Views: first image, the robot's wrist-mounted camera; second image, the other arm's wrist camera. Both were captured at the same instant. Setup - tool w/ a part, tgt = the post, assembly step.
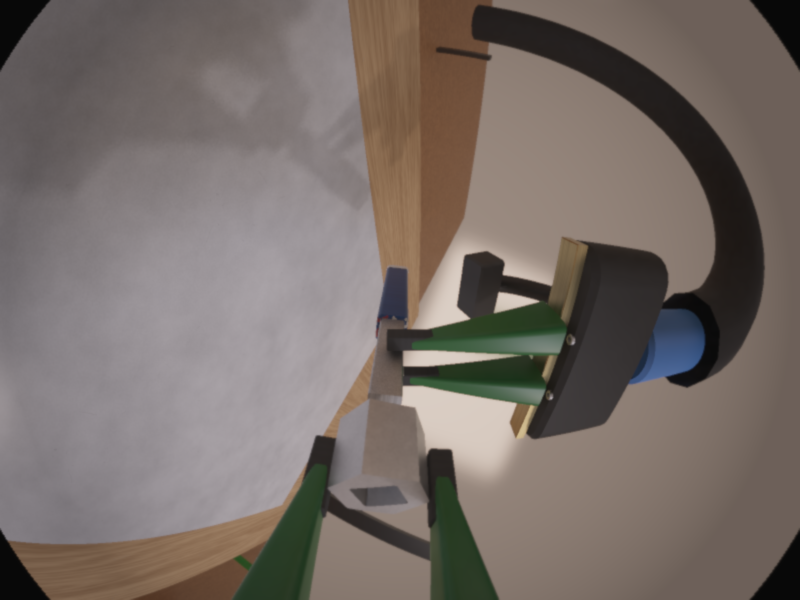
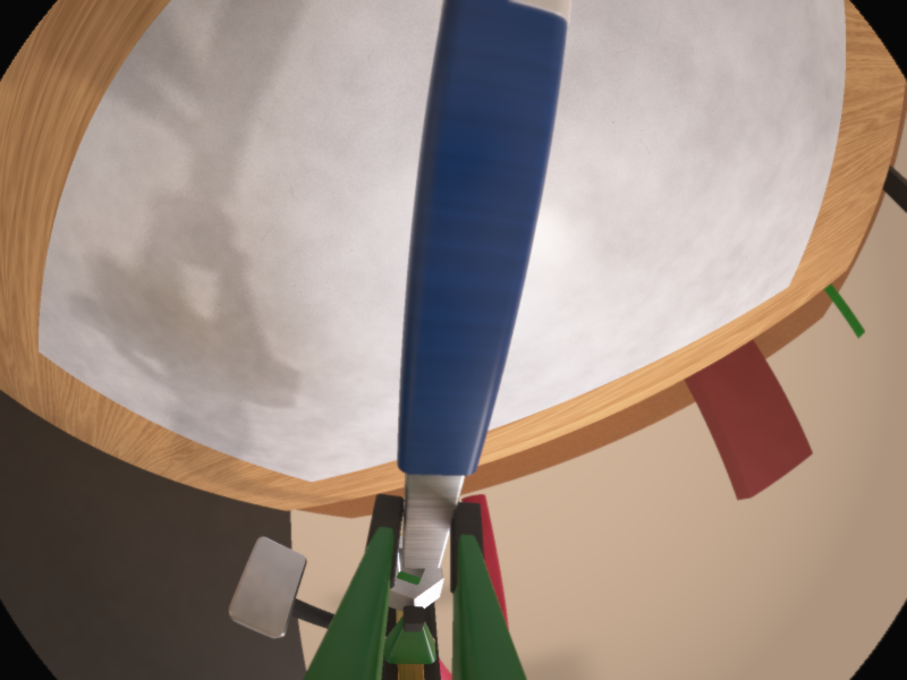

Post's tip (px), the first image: (383, 406)
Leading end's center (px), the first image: (383, 426)
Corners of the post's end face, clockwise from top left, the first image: (367, 392), (403, 396), (398, 419), (366, 415)
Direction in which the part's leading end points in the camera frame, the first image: [0.00, -0.45, 0.89]
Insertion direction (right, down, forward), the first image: [0.02, -0.42, 0.91]
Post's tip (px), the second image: (420, 552)
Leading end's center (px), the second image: (407, 565)
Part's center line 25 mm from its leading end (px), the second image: (408, 586)
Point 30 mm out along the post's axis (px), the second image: (416, 578)
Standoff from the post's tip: 13.2 mm
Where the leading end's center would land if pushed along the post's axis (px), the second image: (408, 552)
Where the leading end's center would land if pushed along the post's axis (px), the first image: (385, 399)

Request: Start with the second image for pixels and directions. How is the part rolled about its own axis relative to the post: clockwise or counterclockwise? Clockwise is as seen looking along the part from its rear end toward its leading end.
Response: Counterclockwise

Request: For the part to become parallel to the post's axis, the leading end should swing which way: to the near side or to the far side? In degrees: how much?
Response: Near side, 1°

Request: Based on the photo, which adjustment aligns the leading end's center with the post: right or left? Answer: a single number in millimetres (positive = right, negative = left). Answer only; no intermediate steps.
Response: +4.1

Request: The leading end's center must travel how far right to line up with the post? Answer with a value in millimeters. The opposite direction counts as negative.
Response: +4.1

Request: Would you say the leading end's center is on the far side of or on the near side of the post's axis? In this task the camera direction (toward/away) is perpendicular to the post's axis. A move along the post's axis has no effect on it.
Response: Near side

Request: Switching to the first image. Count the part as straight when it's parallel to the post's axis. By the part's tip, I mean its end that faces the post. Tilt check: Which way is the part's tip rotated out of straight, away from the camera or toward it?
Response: The tip is rotated 2° toward the camera.

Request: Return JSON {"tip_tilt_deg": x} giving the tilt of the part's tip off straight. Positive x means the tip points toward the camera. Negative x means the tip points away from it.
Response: {"tip_tilt_deg": 2}
